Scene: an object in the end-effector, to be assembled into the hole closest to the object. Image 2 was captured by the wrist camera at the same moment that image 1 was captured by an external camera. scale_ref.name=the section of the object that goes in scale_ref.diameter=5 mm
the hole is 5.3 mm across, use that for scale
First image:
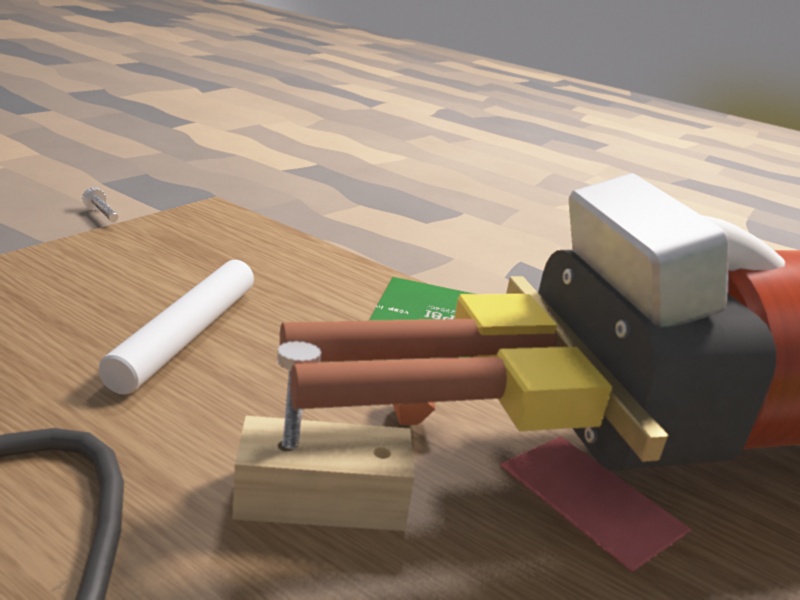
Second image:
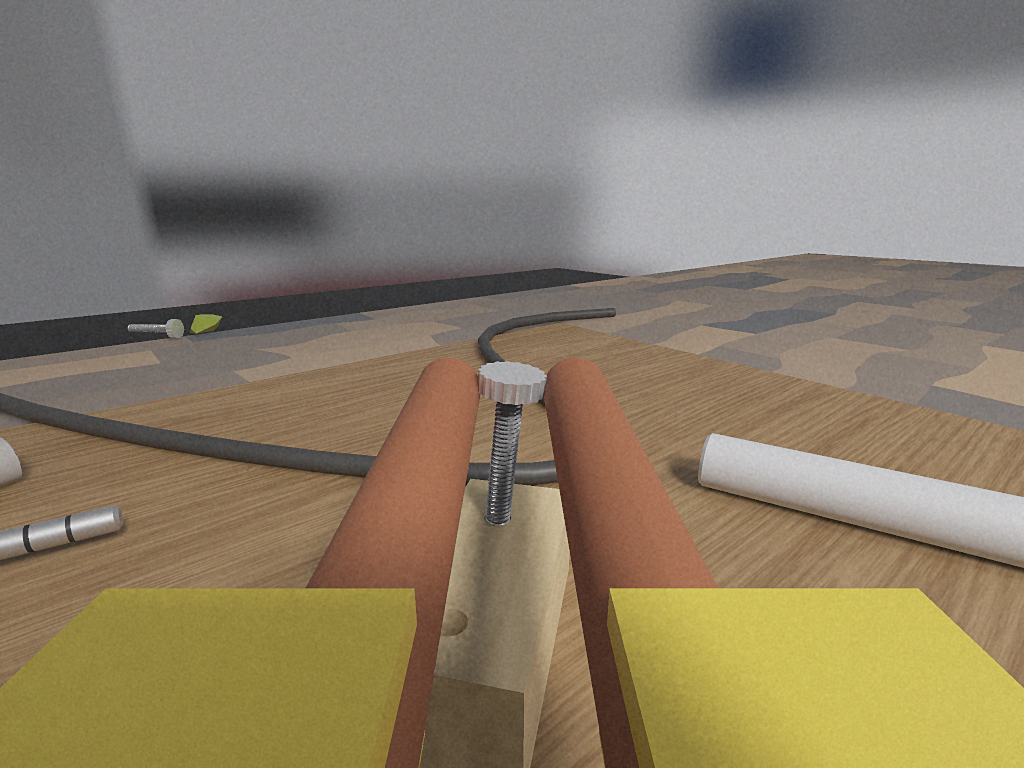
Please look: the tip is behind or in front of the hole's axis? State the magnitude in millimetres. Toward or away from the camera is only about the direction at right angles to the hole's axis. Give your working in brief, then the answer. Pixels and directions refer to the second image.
The second image: tip at (497, 519), hole at (497, 517)
The first image: tip at (290, 444), hole at (286, 445)
Let g be the gap along the axis, d the offset away from the second image's camera, and s the offset to the right in the second image
s ≈ -0.1 mm
In the second image it looks -0.3 mm out along the axis: 0.84 g + 0.55 d = -0.3
In the first image it looks 1.1 mm across the axis (right is positive): -0.98 d - 0.22 s = 1.1
Solving: g = 0.4 mm, d = -1.1 mm
So: In front, 1.1 mm
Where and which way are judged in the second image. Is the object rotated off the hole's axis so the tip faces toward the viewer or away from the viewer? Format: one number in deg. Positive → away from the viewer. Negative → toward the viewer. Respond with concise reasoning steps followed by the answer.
If it were straight, the object would be seen about 57° from end-on
It's seen about 55° from end-on
Its top leans 57 - 55 = 2° toward the viewer, so its tip points away from the viewer
So: 2
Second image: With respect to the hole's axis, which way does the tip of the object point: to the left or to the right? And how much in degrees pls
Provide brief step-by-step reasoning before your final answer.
Tip at (497, 519)
30 mm back along its center line: (512, 375)
If it were straight, that would be at (495, 372)
The difference has a component of 16.4 px to the right
At about 5.68 px/mm, that's 16.4 / 5.68 = 2.9 mm
Its top leans asin(2.9 / 30) = 6° that way, so its tip points to the left
So: Left, 6°
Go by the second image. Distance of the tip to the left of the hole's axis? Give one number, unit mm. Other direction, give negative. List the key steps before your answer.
Tip at (497, 519), hole at (497, 517)
Gap along the axis ≈ 0.4 mm
Pushed straight in, it lands at (497, 520)
Its miss has a component of 0.4 px to the left
Scale that way ≈ 5.08 px/mm
Offset = 0.4 / 5.08 = 0.1 mm
So: 0.1
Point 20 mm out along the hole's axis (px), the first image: (291, 389)
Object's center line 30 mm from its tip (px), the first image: (299, 352)
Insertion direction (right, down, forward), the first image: [-0.13, 0.88, 0.45]
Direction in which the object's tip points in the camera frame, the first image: [-0.13, 0.93, 0.35]
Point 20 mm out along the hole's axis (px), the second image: (496, 424)
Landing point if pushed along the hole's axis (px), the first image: (290, 445)
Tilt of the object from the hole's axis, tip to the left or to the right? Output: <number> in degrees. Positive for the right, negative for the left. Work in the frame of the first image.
-1
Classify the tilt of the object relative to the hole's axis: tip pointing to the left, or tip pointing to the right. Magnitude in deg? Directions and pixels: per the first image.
Left, 1°
